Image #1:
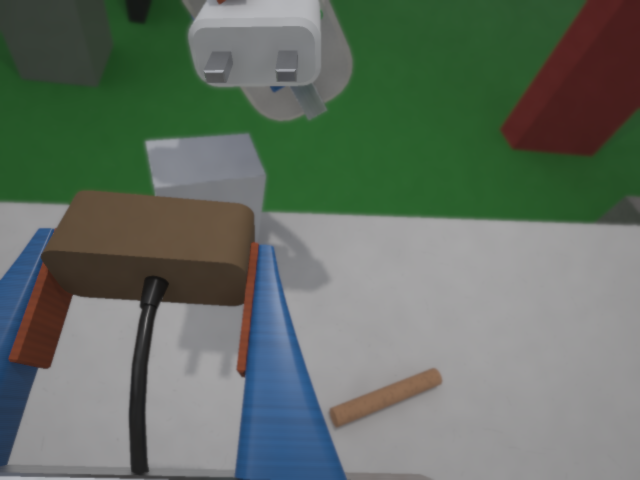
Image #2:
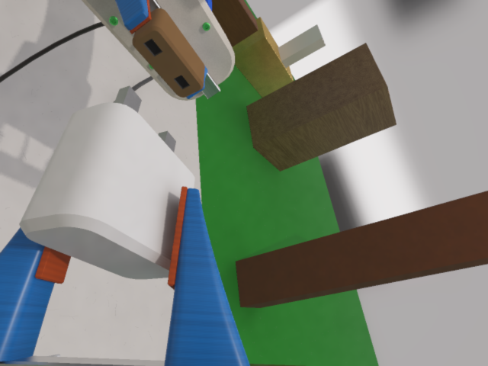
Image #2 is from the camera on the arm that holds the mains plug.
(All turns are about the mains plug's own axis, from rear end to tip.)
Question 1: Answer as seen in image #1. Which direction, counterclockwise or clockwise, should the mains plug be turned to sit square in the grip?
counterclockwise

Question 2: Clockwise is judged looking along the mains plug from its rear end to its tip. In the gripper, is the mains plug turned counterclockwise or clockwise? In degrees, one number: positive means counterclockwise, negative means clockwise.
26

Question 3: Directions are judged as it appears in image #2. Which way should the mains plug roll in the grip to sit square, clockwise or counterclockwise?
clockwise

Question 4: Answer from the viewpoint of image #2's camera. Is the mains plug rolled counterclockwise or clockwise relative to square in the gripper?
counterclockwise
